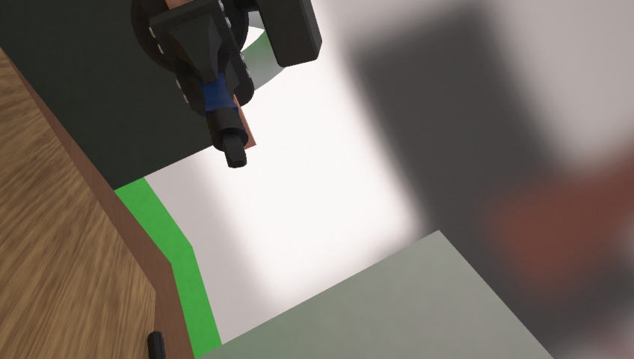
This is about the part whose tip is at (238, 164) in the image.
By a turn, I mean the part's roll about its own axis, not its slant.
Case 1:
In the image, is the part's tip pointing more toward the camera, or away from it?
Toward

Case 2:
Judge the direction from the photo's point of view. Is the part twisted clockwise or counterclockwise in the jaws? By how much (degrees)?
16° clockwise
